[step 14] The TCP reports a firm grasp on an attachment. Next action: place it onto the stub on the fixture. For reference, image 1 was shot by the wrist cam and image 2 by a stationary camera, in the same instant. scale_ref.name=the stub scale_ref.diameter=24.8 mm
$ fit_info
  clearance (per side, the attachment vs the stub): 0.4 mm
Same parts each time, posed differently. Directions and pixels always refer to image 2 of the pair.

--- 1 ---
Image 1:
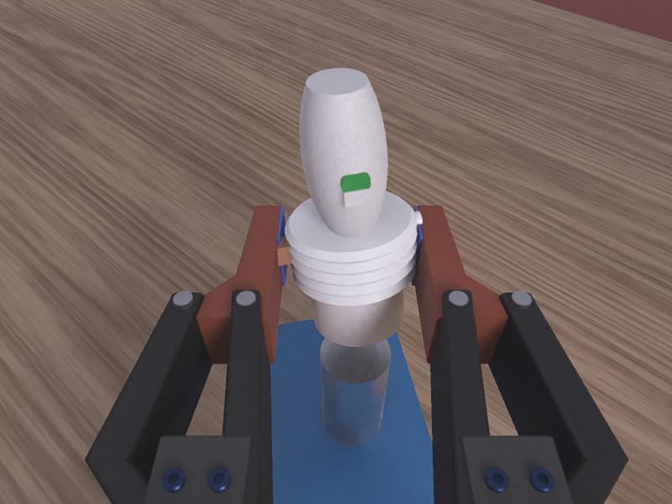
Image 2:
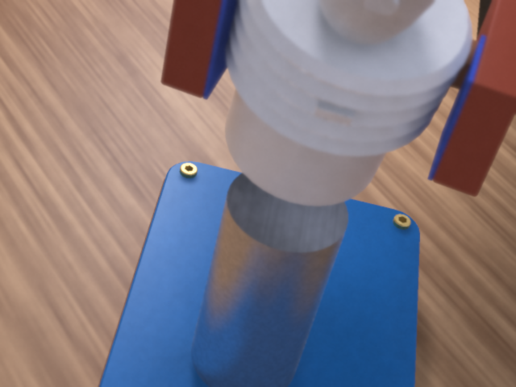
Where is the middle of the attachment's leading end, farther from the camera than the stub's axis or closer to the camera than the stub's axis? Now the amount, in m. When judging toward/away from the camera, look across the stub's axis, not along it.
closer, 0.0021 m
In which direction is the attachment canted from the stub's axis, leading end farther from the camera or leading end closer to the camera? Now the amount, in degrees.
farther, 10.0°
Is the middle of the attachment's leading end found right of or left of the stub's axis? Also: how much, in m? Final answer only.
left, 0.0009 m

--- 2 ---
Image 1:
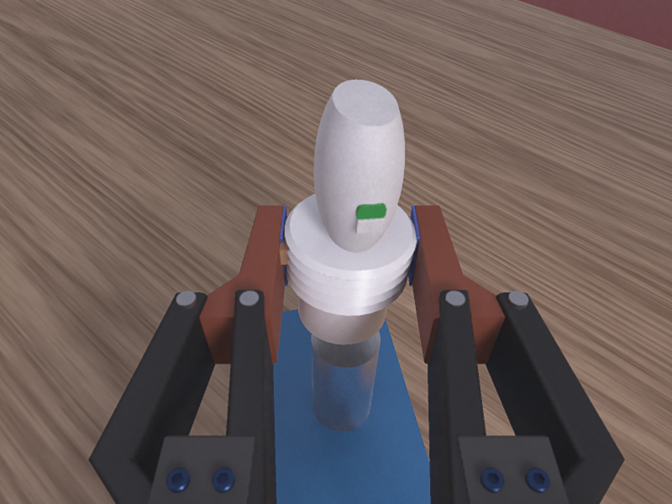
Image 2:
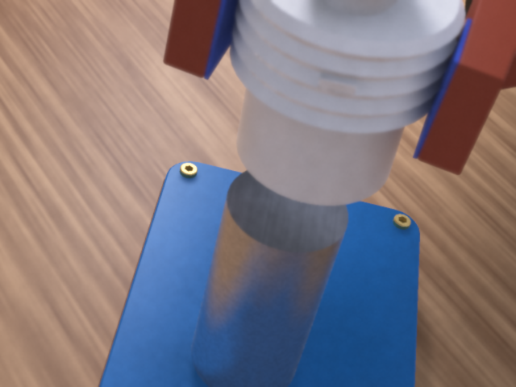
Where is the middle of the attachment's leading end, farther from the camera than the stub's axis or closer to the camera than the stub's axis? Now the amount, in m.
closer, 0.0008 m
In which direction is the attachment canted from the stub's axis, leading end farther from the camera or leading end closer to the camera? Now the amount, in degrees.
closer, 0.3°
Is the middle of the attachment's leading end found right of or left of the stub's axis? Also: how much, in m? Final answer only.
right, 0.0018 m
